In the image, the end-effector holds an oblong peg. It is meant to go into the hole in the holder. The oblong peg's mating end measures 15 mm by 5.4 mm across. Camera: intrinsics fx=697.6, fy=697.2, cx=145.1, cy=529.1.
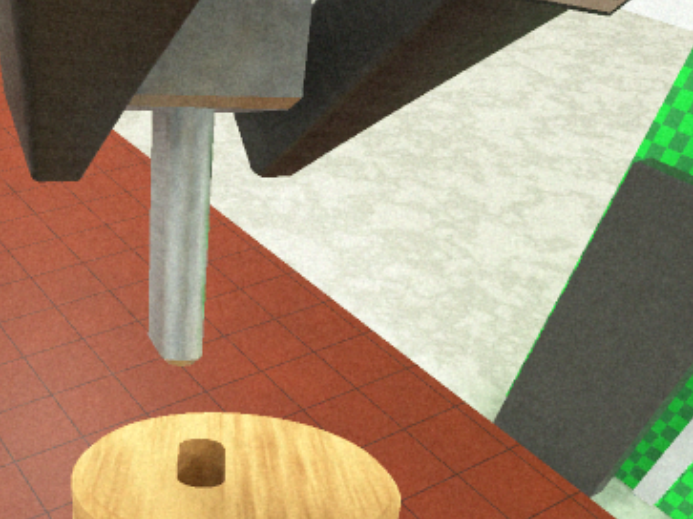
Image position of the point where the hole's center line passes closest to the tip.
(207, 362)

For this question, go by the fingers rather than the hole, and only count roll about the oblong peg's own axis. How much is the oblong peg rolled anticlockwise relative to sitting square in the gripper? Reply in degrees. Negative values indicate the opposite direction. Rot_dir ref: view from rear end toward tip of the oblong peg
-25

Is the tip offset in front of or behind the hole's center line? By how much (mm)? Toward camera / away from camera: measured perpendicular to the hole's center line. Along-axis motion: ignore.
4.2 mm behind

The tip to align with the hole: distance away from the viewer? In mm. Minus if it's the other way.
-4.2

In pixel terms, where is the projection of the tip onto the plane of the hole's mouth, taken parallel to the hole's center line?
(169, 447)

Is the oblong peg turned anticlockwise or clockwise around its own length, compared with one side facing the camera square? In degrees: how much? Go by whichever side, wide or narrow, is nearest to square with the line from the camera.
11 degrees anticlockwise

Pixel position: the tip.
(173, 351)

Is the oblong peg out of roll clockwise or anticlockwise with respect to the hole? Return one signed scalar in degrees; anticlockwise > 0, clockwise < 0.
+13

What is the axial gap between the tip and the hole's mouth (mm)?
13.9

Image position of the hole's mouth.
(201, 461)

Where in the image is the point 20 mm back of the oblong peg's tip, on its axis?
(179, 185)
